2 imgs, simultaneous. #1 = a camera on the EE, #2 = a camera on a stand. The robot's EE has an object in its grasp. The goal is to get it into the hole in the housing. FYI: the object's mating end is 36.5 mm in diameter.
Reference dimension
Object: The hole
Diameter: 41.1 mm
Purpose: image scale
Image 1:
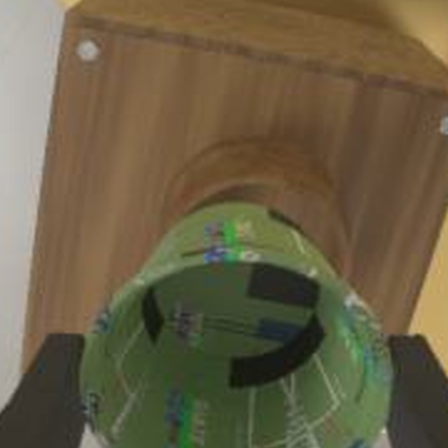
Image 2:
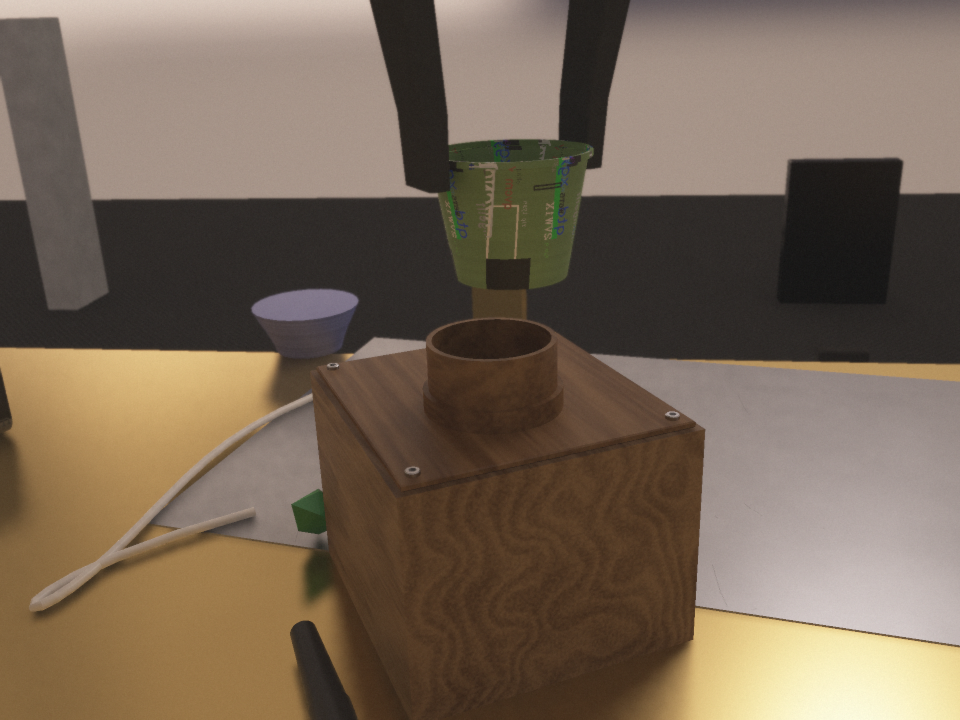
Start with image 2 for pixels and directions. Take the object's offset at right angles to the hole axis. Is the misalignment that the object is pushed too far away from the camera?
No

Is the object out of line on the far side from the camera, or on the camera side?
On the camera side, 3.1 mm.

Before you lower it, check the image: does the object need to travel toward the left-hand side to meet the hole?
Yes

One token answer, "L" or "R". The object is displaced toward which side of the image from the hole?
R
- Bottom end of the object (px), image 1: (237, 284)
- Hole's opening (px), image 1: (255, 265)
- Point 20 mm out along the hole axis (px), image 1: (257, 306)
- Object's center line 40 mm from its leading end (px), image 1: (236, 392)
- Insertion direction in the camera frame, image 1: [0.02, -0.44, 0.90]
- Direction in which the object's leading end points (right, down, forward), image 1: [0.02, -0.44, 0.90]
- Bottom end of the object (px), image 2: (511, 274)
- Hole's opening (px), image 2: (491, 338)
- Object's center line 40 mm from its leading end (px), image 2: (508, 151)
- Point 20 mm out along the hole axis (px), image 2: (489, 281)
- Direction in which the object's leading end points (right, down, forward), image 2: [0.03, 0.94, 0.35]
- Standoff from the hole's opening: 23.0 mm
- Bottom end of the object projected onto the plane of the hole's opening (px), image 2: (513, 340)
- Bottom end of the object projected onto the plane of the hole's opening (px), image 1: (237, 239)

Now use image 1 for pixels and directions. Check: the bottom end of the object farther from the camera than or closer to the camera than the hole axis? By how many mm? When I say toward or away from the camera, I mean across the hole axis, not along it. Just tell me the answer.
Closer, 6.9 mm
